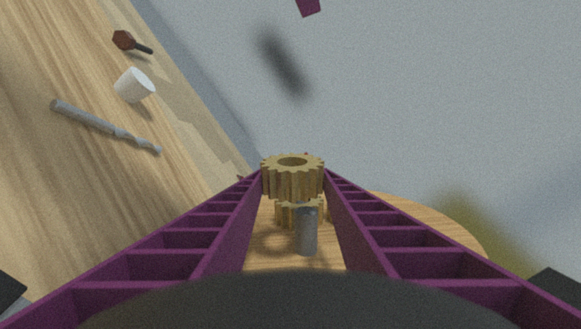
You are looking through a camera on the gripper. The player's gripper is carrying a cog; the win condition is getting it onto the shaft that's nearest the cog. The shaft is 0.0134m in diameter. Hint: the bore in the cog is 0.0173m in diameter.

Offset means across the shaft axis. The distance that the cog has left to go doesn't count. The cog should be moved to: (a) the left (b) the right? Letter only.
b

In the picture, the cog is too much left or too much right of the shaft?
Too much left

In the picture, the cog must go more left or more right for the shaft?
More right

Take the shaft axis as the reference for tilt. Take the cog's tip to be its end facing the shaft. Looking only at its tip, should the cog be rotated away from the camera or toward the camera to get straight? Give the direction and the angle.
Toward the camera, 5°

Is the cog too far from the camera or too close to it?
Too far from the camera, by 4.6 mm.

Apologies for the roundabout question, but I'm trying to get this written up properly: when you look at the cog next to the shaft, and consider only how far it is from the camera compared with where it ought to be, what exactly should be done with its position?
Move it closer to the camera

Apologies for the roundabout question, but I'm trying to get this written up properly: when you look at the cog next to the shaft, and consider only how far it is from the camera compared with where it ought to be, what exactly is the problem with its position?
It's too far from the camera
